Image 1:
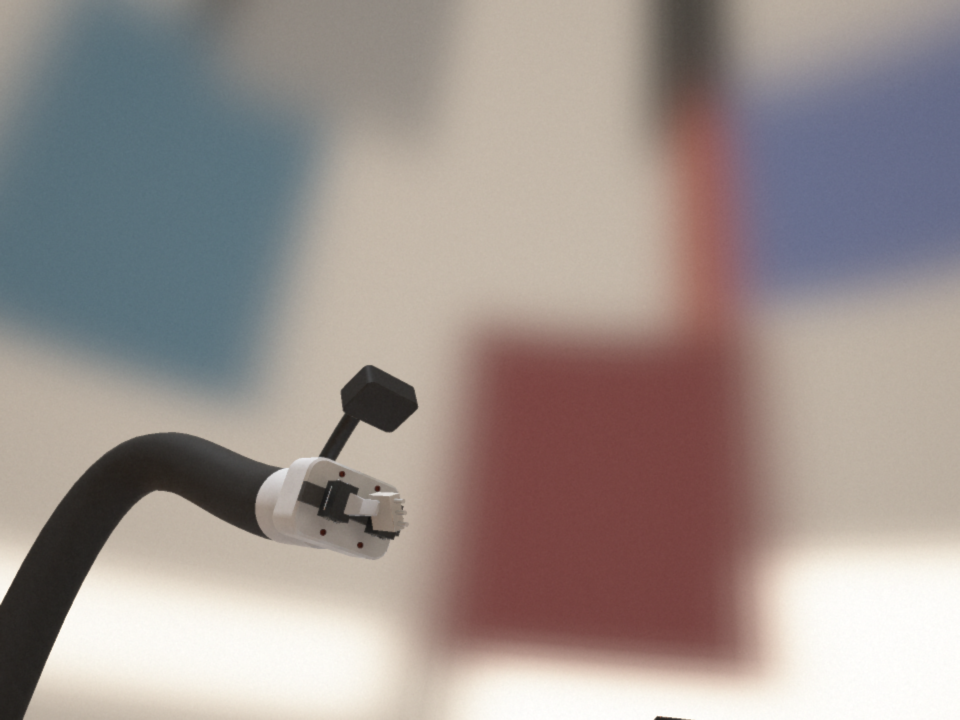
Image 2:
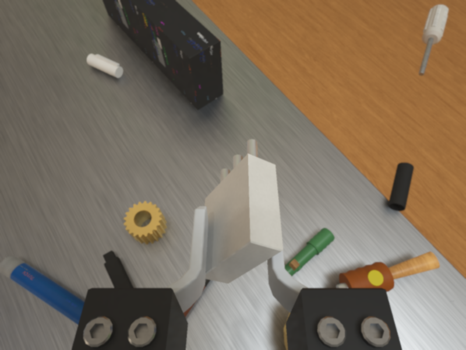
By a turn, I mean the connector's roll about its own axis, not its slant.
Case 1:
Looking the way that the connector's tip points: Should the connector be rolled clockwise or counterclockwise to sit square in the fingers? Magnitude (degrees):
Counterclockwise, 31.2°
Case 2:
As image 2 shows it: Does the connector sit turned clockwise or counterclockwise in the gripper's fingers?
Clockwise
